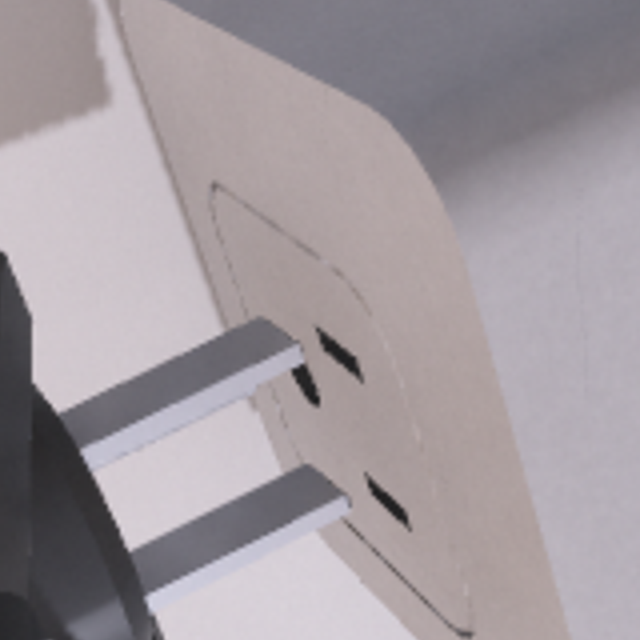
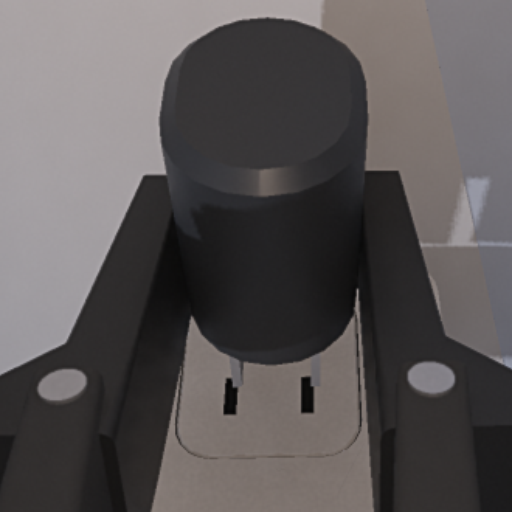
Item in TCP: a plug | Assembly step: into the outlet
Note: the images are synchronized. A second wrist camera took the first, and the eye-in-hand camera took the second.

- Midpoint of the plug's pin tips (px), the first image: x=279, y=388
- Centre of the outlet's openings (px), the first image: x=334, y=403
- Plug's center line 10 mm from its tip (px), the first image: x=159, y=446
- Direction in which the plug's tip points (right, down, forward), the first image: [0.89, -0.43, 0.16]
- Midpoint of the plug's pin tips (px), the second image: x=277, y=343
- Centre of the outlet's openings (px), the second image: x=270, y=368
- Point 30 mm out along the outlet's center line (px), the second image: x=258, y=255
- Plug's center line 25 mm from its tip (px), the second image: x=273, y=254
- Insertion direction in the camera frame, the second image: [0.01, 0.69, 0.73]
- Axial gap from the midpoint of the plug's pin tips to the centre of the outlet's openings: 3 mm
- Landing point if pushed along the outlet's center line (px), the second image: x=278, y=352
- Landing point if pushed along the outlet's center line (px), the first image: x=311, y=372
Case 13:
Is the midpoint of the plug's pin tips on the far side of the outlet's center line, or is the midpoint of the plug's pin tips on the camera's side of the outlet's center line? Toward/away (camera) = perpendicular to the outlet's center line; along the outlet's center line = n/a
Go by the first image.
Far side
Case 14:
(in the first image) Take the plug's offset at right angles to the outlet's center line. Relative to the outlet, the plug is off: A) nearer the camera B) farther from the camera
B
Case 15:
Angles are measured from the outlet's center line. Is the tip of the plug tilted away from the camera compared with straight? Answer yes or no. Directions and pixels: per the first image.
yes
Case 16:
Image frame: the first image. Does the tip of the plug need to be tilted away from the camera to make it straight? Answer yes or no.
no
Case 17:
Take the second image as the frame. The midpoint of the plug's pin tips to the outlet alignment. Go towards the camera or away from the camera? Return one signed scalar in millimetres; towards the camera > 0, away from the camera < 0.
3
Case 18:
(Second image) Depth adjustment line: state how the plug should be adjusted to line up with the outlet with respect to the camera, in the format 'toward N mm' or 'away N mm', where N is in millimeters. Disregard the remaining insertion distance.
toward 3 mm
